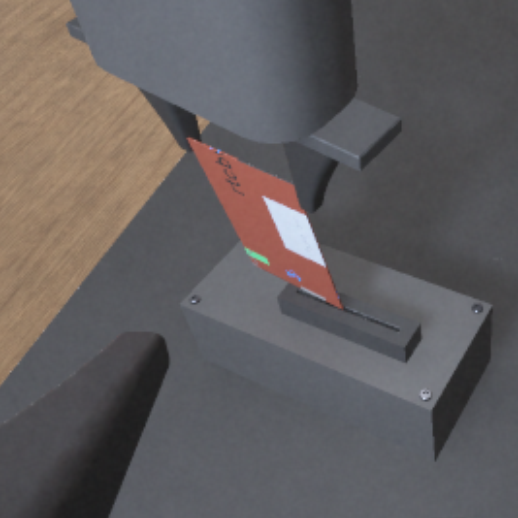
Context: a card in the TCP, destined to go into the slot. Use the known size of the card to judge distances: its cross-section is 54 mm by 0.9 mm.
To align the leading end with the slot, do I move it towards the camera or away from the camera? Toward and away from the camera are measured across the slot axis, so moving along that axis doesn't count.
towards
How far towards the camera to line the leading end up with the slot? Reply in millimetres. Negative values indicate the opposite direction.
21
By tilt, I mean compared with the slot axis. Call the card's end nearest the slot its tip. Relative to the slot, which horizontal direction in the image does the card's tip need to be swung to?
Left
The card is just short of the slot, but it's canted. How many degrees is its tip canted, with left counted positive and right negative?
-6°
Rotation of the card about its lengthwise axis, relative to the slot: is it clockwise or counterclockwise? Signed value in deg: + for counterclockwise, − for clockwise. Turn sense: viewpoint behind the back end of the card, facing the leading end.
-5
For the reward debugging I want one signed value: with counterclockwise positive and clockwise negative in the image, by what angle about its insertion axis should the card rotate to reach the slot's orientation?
5°
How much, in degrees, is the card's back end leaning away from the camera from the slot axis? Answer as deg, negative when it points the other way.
-7
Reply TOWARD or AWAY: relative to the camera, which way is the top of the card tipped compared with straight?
TOWARD
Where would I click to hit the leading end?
(297, 286)
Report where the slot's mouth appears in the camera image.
(347, 309)
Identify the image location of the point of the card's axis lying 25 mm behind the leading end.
(283, 255)
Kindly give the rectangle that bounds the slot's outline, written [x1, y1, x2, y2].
[297, 289, 399, 331]
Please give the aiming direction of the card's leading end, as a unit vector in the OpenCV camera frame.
[0.10, 0.57, 0.82]
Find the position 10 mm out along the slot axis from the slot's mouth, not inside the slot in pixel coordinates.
(344, 295)
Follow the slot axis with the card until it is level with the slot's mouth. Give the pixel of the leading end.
(297, 287)
